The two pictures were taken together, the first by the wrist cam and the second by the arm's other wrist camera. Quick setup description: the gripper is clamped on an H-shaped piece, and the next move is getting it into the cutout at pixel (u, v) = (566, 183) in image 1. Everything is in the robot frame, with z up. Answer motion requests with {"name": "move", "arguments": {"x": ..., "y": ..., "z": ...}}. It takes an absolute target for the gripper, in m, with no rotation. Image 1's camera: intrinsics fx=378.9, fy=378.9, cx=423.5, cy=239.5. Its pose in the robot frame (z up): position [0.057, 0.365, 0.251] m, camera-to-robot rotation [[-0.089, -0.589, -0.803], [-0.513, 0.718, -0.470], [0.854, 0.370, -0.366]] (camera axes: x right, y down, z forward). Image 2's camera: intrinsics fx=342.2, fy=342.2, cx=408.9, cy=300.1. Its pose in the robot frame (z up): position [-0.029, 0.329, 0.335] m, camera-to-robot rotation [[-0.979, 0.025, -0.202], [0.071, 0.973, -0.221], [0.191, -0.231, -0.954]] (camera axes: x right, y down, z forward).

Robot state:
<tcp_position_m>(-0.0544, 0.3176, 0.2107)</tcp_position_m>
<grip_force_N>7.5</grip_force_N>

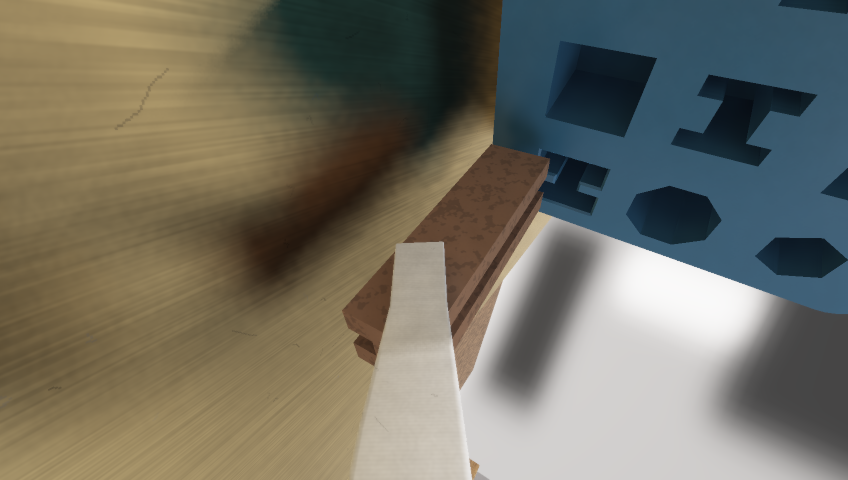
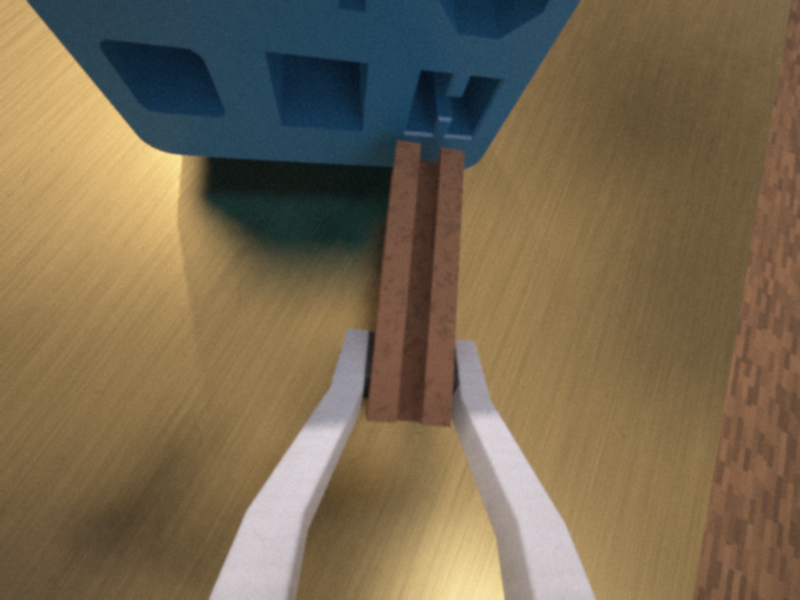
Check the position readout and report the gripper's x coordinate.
-0.0544
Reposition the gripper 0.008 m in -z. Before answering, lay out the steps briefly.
Now at (-0.0544, 0.3176, 0.2107)
Move by (0.0000, 0.0000, -0.0080)
x: -0.0544 + 0.0000 = -0.0544
y: 0.3176 + 0.0000 = 0.3176
z: 0.2107 - 0.0080 = 0.2027
So: {"name": "move", "arguments": {"x": -0.0544, "y": 0.3176, "z": 0.2027}}
